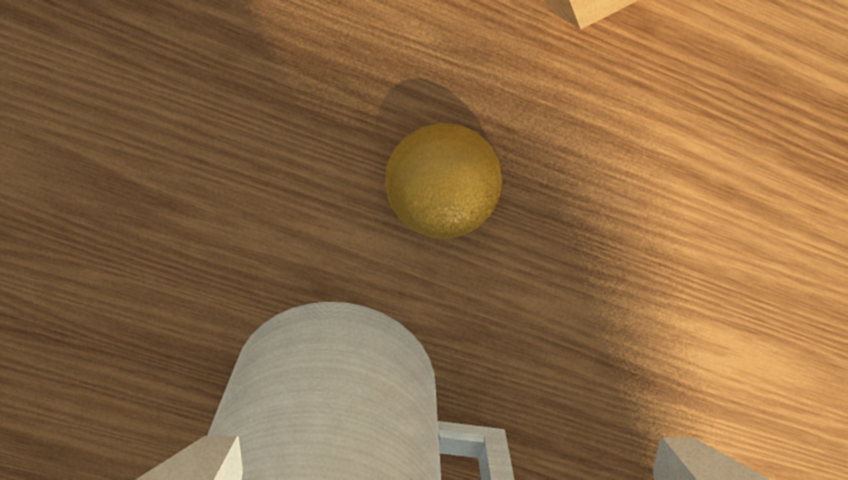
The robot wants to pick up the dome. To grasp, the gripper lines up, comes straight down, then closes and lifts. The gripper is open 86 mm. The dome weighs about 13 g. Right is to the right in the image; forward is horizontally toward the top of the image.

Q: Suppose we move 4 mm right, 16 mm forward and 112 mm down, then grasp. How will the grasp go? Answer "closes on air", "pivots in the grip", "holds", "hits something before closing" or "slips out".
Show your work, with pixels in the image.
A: Open fingertips: (319, 188) and (565, 191)
Their height above the table: 15 mm
Way in: clear.
The fingers overlap it by 7 mm from their tips.
They meet a corner or a slope.
That's too steep for friction to hold.
Answer: slips out

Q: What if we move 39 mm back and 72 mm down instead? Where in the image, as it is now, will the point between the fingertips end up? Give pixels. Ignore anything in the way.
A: (435, 389)

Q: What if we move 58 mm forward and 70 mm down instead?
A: (439, 95)

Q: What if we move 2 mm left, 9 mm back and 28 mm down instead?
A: (434, 402)

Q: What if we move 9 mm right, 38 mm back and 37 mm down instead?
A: (474, 464)

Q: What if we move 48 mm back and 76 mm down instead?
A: (435, 401)

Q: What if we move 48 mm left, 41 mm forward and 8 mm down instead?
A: (199, 260)

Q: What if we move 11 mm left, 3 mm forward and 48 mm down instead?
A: (400, 320)
